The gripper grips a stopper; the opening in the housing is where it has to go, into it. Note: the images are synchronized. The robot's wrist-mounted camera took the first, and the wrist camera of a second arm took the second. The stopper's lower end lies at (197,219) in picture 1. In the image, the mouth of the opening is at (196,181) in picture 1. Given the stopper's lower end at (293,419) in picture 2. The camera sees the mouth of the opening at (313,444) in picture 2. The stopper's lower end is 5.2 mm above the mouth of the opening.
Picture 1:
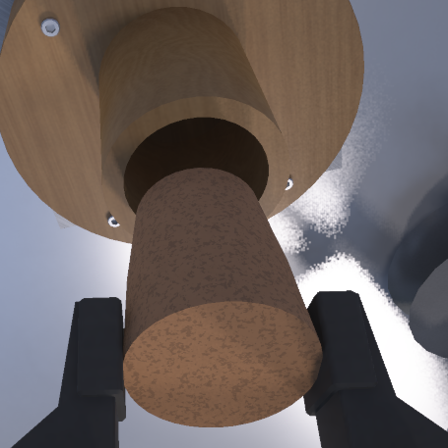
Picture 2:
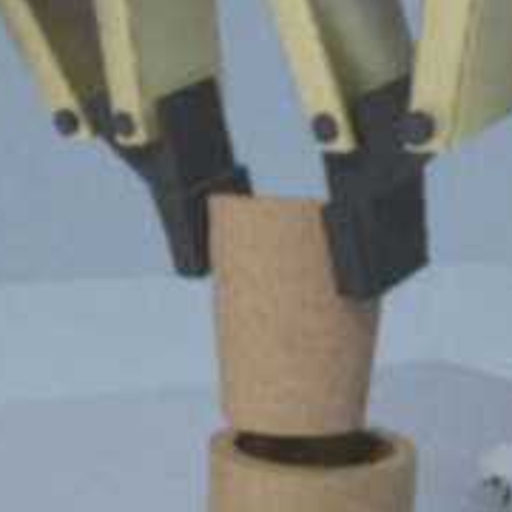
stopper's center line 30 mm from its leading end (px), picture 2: (299,236)
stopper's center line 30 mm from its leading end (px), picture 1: (216,340)
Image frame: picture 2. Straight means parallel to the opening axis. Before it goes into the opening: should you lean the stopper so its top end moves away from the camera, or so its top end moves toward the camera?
toward
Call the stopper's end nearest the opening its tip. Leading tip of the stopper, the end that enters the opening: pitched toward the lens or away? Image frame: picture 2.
Toward the lens
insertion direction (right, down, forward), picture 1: [-0.06, -0.66, 0.75]
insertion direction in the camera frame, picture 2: [-0.06, 0.96, 0.26]
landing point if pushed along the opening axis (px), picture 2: (292,449)
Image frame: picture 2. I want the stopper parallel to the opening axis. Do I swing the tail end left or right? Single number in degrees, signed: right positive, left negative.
1
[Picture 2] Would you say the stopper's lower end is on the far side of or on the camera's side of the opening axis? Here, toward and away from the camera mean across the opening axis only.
camera's side
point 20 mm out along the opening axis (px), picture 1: (212,251)
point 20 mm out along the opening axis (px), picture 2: (319,328)
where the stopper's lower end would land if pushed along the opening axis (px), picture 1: (193,202)
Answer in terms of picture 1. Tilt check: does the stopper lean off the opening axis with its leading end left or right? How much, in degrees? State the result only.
right, 2°
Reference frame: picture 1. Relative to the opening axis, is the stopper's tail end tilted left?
yes
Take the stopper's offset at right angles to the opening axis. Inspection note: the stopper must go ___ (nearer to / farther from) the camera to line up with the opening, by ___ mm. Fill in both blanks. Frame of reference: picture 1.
Nearer to, 5.0 mm
